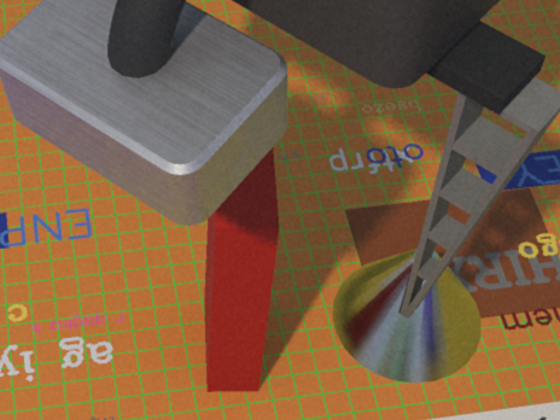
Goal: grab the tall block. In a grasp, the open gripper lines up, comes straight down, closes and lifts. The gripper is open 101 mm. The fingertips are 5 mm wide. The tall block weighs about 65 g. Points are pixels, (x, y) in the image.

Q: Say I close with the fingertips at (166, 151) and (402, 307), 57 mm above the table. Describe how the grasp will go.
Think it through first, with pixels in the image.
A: Way in: clear.
The fingers overlap it by 41 mm from their tips.
They meet a corner or a slope.
That's too steep for friction to hold.
Answer: It slips out as the fingers close.
